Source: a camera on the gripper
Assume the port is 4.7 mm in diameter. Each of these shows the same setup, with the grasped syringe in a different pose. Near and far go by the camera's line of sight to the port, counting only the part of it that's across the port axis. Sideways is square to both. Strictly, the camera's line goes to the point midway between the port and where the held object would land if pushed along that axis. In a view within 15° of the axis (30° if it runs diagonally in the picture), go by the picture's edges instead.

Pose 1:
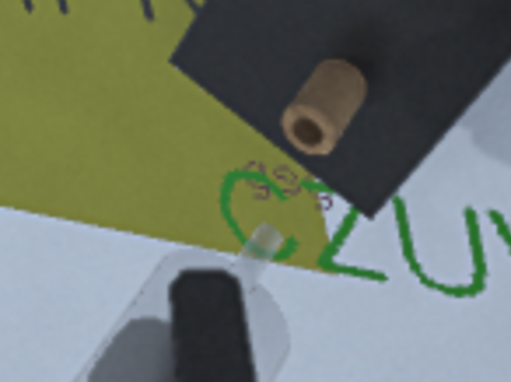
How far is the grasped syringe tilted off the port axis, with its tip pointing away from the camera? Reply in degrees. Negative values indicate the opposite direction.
0

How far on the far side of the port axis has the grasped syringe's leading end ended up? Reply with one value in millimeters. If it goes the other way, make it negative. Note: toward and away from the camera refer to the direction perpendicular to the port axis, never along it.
1

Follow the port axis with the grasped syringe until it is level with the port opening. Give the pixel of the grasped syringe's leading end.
(323, 149)

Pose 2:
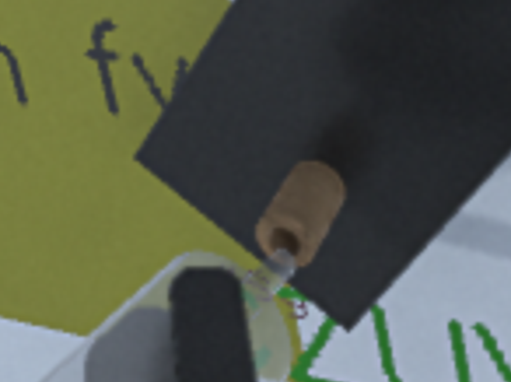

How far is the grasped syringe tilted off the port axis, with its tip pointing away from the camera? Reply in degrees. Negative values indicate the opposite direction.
2

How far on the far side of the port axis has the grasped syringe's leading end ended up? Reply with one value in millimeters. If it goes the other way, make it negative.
-1

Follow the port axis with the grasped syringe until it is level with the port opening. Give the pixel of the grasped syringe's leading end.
(294, 244)

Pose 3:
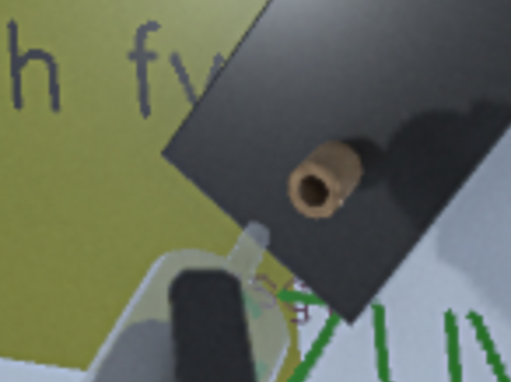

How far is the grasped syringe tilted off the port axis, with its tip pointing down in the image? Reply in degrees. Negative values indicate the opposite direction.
-20

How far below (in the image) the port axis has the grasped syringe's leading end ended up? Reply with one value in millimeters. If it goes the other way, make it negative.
-2

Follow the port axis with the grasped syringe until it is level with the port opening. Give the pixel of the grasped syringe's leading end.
(312, 177)

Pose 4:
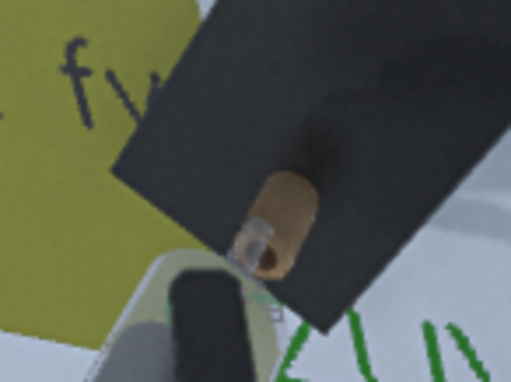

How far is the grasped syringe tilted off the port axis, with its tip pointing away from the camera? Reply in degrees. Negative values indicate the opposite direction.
-2

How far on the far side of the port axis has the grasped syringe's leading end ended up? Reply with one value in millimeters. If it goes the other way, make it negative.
-7

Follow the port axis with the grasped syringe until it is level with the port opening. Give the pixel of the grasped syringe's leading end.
(266, 213)
